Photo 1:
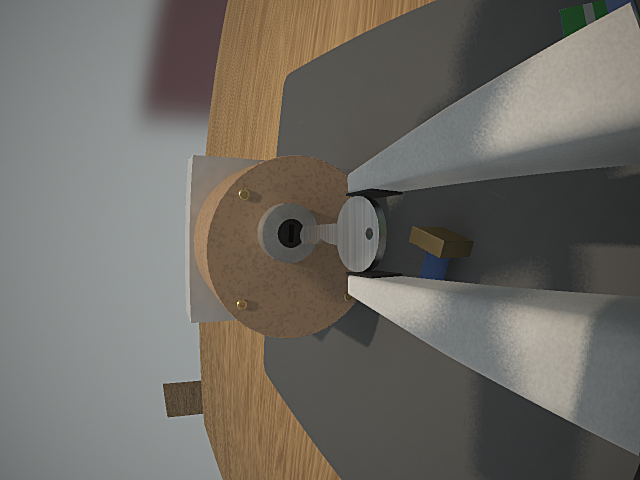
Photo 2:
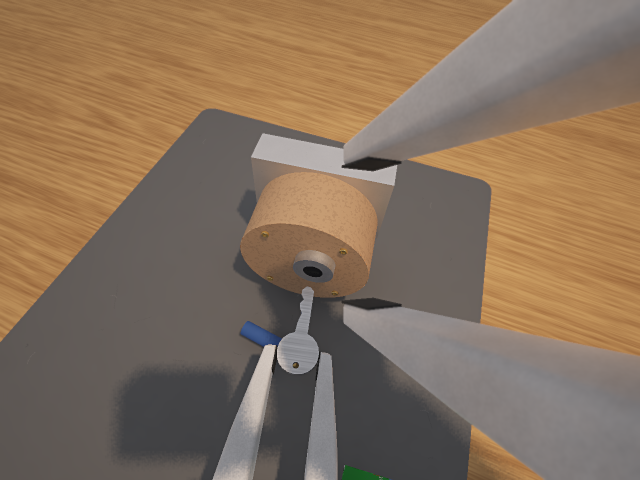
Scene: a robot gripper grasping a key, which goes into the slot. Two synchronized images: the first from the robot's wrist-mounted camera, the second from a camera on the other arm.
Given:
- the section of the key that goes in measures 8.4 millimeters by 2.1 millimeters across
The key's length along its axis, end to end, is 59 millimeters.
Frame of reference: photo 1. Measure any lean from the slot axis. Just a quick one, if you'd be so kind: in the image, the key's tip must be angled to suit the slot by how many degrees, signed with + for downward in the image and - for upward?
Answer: -5.3°
